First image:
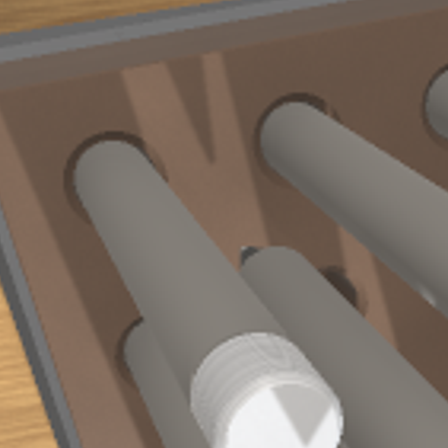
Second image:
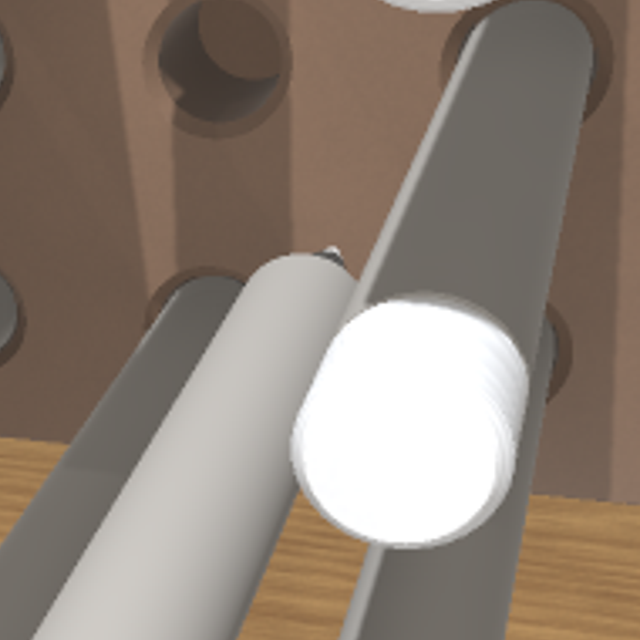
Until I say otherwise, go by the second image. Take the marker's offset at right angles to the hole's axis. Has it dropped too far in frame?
Yes
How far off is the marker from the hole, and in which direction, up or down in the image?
18.3 mm down
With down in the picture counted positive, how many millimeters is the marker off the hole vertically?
18.3 mm
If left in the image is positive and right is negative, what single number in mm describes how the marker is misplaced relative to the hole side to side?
-18.1 mm
